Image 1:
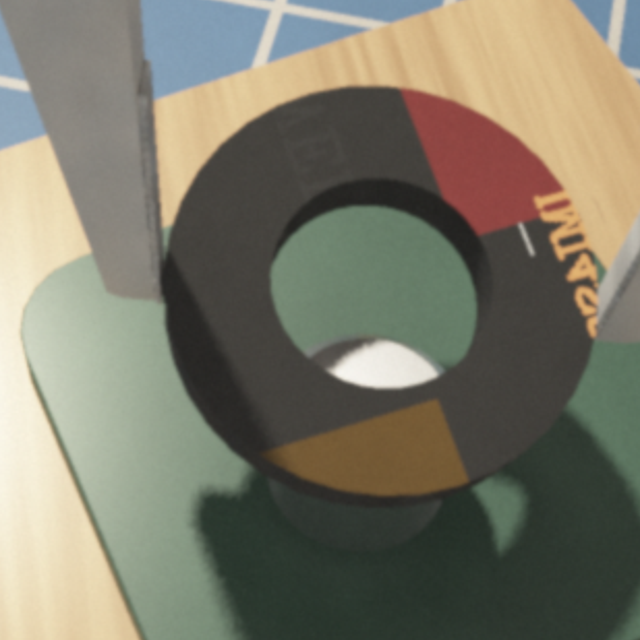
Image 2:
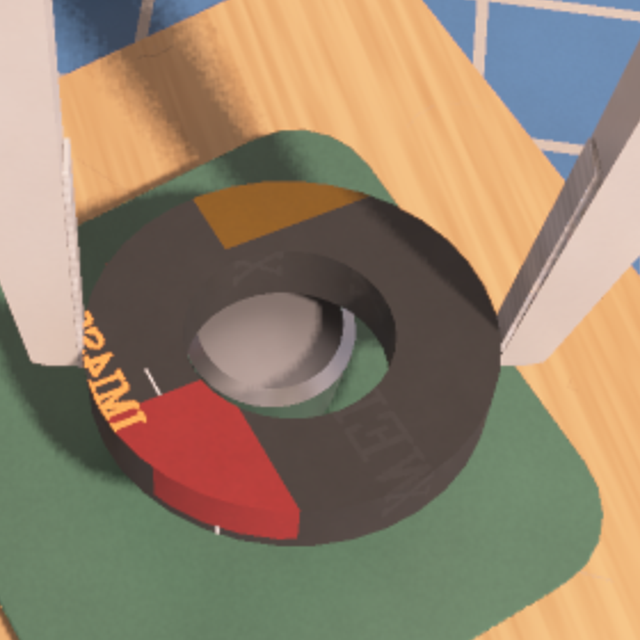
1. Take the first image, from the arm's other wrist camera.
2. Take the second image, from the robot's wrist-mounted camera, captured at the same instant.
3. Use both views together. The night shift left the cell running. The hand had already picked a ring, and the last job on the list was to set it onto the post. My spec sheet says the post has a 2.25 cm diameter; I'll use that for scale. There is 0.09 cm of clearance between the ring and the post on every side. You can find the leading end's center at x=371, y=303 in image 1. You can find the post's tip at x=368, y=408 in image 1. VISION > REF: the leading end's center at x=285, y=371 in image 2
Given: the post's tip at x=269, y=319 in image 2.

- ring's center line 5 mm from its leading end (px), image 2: x=287, y=345
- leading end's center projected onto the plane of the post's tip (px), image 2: x=279, y=391
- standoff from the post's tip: 6.9 mm
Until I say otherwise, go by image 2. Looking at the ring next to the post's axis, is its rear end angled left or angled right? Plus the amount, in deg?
left, 8°
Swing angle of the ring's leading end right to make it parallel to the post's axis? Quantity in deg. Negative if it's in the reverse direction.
-8
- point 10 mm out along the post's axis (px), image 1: x=378, y=363
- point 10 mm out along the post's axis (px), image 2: x=278, y=284
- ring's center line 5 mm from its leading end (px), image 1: x=378, y=288
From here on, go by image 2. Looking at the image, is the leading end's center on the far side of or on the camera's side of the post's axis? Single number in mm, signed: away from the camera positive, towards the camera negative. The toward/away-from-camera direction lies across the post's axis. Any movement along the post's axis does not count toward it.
-9.2
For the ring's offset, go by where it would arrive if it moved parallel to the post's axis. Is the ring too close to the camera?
Yes.
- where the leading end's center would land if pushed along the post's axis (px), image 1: x=365, y=335
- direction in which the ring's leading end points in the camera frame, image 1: [-0.04, 0.29, 0.95]
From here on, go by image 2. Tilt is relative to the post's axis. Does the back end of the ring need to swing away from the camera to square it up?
No
